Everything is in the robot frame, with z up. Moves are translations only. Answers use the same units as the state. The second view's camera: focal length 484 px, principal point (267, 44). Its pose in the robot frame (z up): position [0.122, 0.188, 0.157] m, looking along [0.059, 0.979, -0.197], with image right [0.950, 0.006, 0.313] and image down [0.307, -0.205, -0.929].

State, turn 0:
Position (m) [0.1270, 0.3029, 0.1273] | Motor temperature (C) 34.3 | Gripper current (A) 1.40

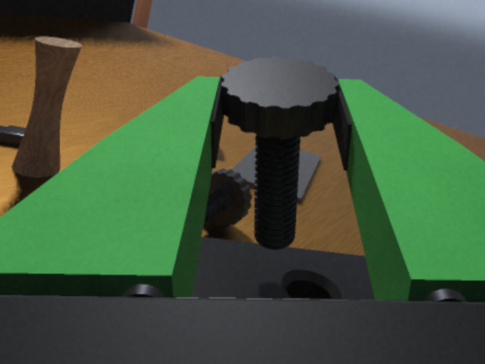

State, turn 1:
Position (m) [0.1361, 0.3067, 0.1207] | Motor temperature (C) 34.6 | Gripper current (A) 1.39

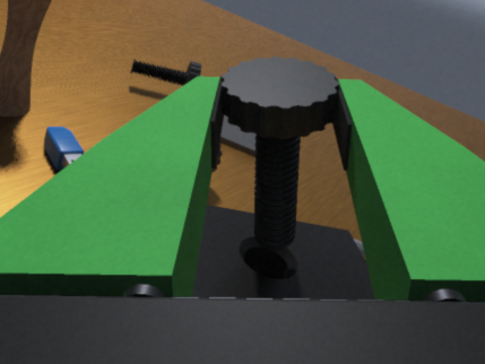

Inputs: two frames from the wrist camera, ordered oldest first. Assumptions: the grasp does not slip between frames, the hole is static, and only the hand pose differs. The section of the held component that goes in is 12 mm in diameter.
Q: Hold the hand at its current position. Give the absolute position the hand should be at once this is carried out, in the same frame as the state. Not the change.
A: [0.1361, 0.3067, 0.1207]

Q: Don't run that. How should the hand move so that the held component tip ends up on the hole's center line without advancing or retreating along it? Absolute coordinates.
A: [0.1360, 0.3040, 0.1207]

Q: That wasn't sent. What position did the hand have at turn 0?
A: [0.1270, 0.3029, 0.1273]
